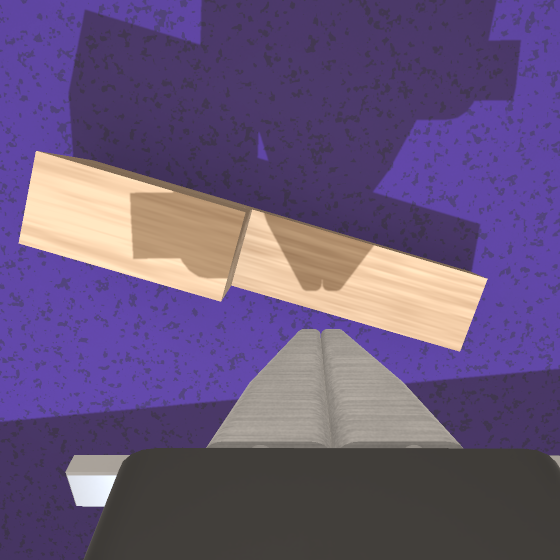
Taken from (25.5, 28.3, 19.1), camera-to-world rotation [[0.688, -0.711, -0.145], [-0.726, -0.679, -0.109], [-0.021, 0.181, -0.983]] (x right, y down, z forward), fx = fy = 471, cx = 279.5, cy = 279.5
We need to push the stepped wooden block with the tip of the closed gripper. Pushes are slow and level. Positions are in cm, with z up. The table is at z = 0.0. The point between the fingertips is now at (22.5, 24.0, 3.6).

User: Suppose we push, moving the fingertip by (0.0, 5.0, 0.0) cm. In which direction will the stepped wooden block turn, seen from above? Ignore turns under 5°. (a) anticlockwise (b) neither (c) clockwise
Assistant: b
